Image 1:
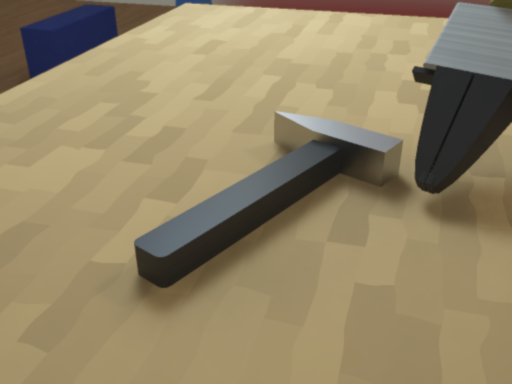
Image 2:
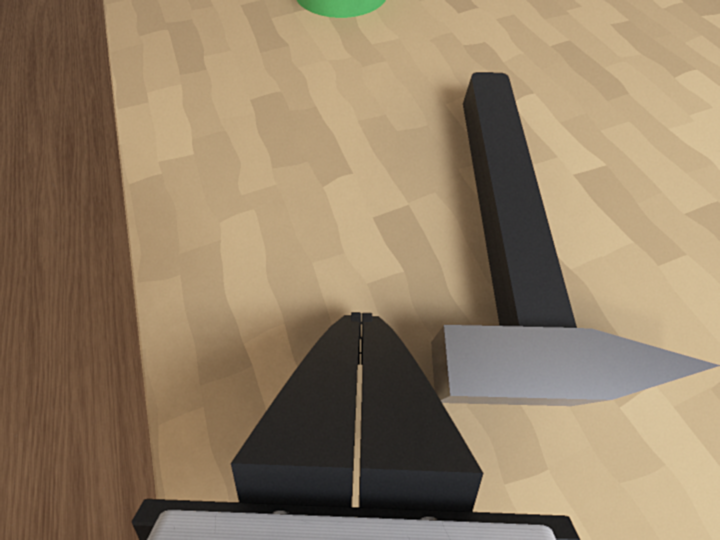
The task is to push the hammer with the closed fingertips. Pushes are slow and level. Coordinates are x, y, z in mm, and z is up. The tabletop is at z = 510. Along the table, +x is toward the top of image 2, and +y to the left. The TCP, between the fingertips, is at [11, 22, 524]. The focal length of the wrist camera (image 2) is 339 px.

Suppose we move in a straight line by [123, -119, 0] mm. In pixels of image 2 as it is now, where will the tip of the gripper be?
[542, 143]

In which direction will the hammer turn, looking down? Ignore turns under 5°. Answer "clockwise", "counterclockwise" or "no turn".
clockwise
